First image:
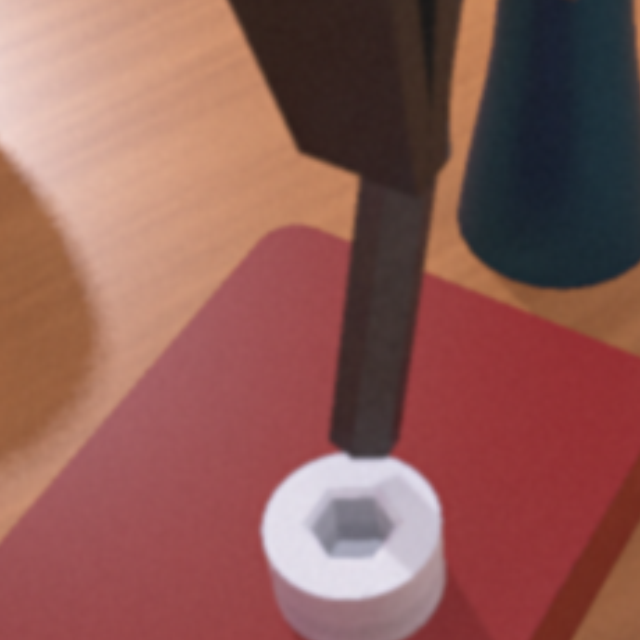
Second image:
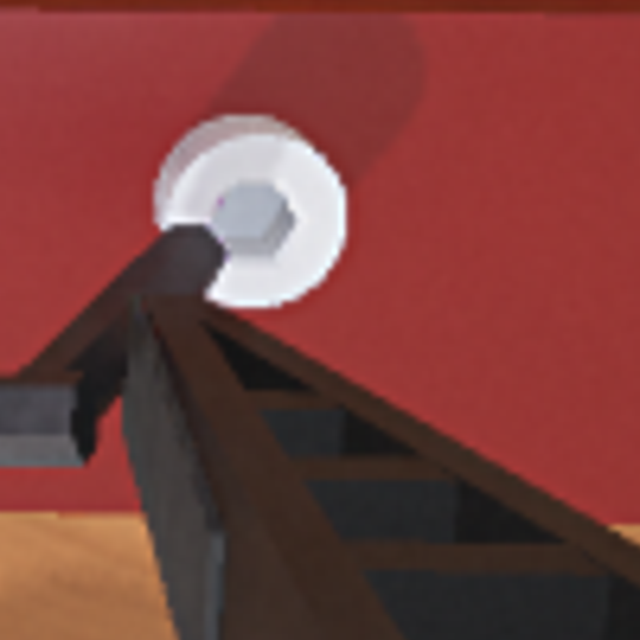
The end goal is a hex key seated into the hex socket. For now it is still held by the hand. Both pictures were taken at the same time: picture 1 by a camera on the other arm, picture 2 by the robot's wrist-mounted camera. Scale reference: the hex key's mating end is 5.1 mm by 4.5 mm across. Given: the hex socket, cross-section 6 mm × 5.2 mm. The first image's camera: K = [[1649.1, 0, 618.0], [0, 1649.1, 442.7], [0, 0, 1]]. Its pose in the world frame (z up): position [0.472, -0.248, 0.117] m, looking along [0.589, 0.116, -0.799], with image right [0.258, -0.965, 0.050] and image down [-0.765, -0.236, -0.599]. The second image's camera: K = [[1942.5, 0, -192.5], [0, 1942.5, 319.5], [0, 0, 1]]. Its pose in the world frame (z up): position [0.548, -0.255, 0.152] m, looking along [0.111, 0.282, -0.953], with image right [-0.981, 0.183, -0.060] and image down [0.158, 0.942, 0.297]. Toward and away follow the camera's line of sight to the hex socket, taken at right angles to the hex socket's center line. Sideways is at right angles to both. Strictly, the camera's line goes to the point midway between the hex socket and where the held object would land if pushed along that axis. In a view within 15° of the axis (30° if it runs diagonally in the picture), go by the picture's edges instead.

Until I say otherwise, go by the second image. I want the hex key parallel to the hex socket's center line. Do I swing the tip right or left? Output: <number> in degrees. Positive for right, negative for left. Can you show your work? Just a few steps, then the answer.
Tip at (192, 254)
30 mm back along its center line: (66, 389)
If it were straight, that would be at (264, 402)
The difference has a component of 167.3 px left
At about 18.52 px/mm, that's 167.3 / 18.52 = 9.0 mm
Its tail end leans asin(9.0 / 30) = 17° that way, so its tip points right
Final answer: -17
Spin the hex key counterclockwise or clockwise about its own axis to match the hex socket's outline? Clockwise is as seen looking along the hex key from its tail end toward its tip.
clockwise
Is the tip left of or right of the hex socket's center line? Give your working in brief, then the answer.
Tip at (192, 254), hex socket at (256, 222)
Gap along the axis ≈ 2.8 mm
Pushed straight in, it lands at (187, 243)
Its miss has a component of 70.8 px left
Scale that way ≈ 14.65 px/mm
Offset = 70.8 / 14.65 = 4.8 mm
Final answer: left
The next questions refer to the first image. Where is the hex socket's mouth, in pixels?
(352, 523)
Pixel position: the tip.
(363, 444)
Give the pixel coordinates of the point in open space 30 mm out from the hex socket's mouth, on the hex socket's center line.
(310, 223)
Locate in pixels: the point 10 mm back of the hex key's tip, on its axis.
(379, 324)
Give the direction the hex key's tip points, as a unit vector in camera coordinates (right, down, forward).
[-0.19, 0.81, 0.55]
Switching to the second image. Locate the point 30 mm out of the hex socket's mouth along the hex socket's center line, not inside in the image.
(344, 358)
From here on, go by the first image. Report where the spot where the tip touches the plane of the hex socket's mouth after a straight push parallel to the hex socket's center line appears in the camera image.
(366, 467)
